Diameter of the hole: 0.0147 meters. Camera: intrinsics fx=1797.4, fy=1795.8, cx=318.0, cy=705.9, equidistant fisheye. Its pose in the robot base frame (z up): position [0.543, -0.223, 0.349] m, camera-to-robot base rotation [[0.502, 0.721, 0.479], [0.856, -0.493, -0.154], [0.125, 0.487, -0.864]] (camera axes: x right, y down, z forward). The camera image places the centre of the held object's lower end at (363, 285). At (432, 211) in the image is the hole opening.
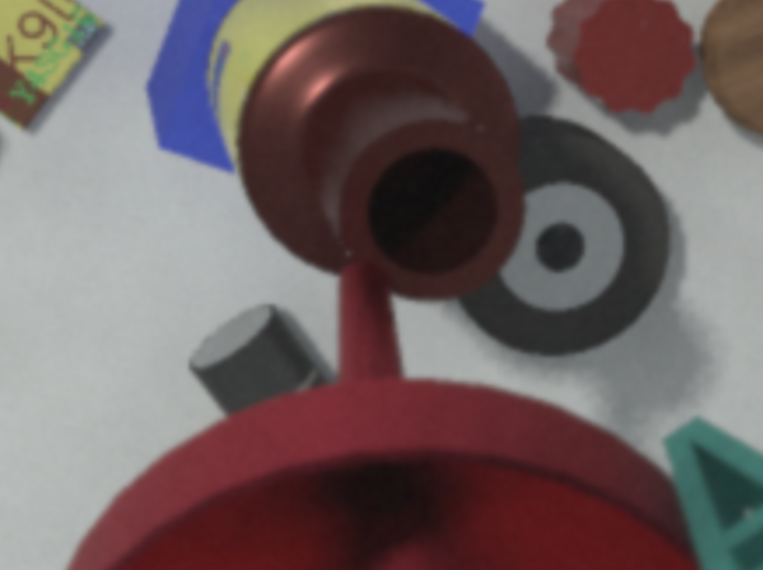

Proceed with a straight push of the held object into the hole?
No. Swing the held object's tail end 6° to the right and 7° toward the top of the picture, pivoting on its tip. Shift the held object 7.8 mm to the right and 8.1 mm toward the top of the picture. Then guide it straight in.
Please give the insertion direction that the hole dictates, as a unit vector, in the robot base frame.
[0.00, 0.00, -1.00]
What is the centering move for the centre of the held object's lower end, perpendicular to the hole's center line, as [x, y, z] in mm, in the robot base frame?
[-3.1, 10.8, 0.0]
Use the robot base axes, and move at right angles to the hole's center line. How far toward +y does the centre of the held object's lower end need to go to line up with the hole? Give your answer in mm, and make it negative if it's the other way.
+10.8
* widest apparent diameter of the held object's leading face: 53 px
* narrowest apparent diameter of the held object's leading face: 48 px
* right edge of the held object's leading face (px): (389, 285)
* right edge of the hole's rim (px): (497, 210)
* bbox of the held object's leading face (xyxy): [337, 261, 390, 309]
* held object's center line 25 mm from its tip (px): (371, 383)
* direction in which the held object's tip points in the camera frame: [-0.01, -0.59, 0.81]
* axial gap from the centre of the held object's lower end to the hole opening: 0.6 mm
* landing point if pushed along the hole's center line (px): (362, 283)
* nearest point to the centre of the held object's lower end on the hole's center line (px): (433, 213)
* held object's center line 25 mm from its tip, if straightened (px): (401, 354)
